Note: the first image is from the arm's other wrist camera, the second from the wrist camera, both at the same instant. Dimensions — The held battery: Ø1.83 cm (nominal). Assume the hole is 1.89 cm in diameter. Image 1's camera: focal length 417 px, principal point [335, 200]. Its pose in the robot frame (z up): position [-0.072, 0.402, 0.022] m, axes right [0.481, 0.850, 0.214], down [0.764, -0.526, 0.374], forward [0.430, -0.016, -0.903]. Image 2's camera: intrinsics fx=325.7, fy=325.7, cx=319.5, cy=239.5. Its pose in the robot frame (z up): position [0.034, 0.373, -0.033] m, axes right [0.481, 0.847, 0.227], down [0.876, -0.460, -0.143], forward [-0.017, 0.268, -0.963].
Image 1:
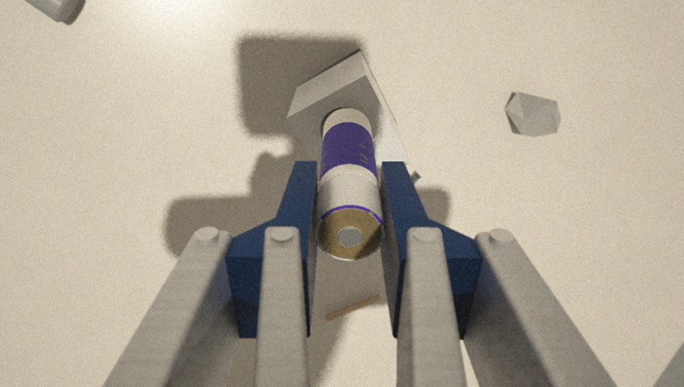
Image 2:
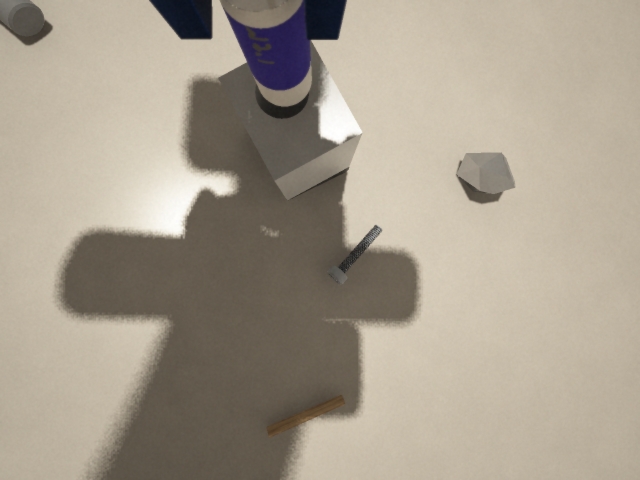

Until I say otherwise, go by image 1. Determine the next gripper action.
Swing the held battery's tail end 4 deg toward the viewer, pivoting on its tip. Move the held battery 1 mm to the left and 2 mm away from the viewer. Then push it straight in.

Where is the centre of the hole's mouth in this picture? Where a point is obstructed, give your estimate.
[343, 130]

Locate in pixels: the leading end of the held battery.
[347, 130]

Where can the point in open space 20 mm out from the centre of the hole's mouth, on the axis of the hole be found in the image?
[343, 149]

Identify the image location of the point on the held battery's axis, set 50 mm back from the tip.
[349, 202]

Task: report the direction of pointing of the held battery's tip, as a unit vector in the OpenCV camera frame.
[0.01, -0.55, 0.83]

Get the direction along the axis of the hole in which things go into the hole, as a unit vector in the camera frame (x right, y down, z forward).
[0.01, -0.49, 0.87]

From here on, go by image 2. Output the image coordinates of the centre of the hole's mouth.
[282, 92]

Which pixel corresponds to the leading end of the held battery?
[284, 79]

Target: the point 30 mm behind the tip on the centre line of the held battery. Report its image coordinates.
[271, 23]

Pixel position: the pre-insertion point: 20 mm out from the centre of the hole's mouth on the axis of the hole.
[274, 59]

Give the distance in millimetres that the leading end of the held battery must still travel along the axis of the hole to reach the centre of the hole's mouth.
5 mm

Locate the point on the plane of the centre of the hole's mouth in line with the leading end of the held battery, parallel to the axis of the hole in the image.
[286, 86]

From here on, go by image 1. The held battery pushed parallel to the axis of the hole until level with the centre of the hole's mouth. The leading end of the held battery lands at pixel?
[347, 125]

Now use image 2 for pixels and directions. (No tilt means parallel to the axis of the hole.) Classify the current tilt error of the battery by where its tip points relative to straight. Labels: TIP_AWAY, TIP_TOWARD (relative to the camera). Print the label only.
TIP_AWAY

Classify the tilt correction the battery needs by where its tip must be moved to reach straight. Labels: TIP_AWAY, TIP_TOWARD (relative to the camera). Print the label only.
TIP_TOWARD

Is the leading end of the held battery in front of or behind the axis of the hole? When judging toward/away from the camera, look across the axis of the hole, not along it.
Behind

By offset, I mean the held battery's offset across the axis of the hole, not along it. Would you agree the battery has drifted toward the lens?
No
